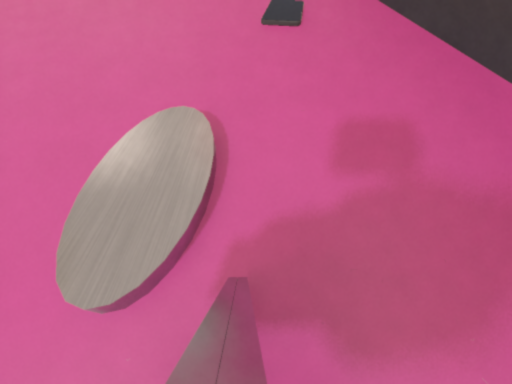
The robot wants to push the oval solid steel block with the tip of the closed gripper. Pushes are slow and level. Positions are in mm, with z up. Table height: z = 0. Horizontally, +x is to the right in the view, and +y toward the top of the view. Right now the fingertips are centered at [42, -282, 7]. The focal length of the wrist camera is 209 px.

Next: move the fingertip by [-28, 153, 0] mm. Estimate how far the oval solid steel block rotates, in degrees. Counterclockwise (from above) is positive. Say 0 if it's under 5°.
0
